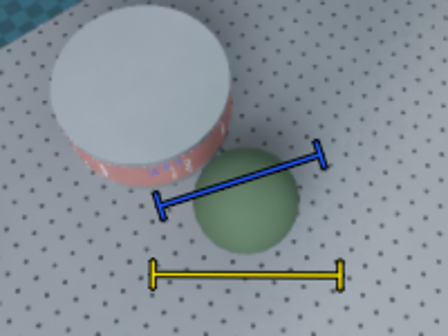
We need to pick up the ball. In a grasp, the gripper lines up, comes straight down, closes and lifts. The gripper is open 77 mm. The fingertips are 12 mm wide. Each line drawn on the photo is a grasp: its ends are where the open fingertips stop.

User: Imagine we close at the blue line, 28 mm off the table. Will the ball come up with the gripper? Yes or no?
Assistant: Yes
